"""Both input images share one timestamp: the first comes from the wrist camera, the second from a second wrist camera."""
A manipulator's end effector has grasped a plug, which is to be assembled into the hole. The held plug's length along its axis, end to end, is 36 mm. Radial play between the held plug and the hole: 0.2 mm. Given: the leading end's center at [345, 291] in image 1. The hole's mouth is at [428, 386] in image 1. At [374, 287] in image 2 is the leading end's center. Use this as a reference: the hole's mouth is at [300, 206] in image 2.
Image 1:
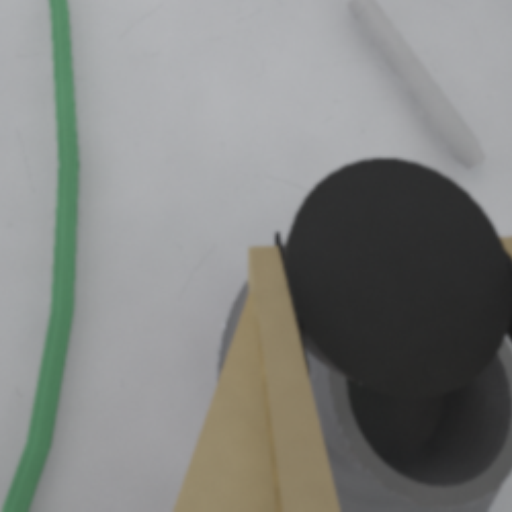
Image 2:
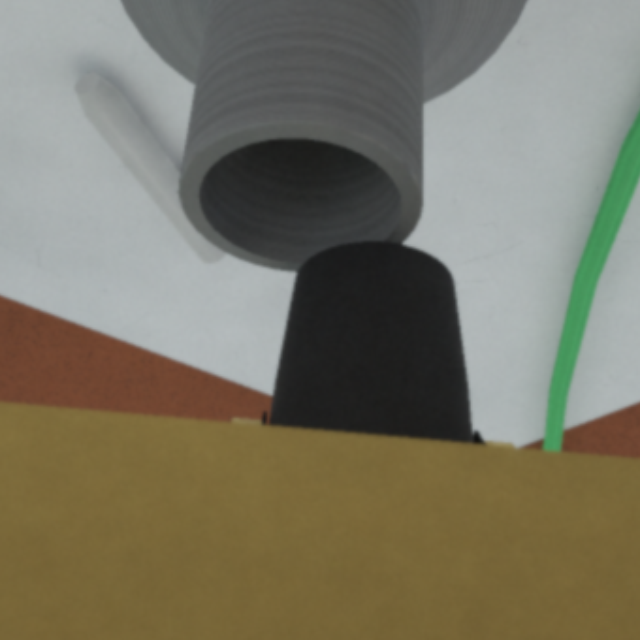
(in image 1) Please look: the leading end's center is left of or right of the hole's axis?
Left
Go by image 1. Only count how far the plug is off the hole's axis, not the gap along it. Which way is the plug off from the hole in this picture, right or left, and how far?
Left, 13.3 mm
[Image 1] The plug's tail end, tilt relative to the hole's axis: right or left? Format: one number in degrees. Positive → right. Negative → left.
0
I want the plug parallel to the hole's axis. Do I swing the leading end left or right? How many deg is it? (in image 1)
0°
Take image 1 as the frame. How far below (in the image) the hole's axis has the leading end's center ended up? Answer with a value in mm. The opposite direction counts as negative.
-15.2
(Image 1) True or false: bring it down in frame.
True
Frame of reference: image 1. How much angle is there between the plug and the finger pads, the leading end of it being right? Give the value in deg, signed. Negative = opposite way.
0
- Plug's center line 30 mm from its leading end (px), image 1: [387, 272]
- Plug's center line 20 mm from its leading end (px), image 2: [370, 404]
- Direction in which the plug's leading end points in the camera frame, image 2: [0.06, -0.86, 0.51]
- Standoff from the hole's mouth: 2.2 mm
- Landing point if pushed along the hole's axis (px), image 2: [374, 275]
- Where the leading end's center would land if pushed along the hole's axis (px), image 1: [343, 292]
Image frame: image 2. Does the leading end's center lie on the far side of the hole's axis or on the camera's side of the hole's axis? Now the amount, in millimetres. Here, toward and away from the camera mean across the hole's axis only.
Far side, 16.6 mm
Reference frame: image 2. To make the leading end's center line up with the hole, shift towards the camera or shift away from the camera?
Towards
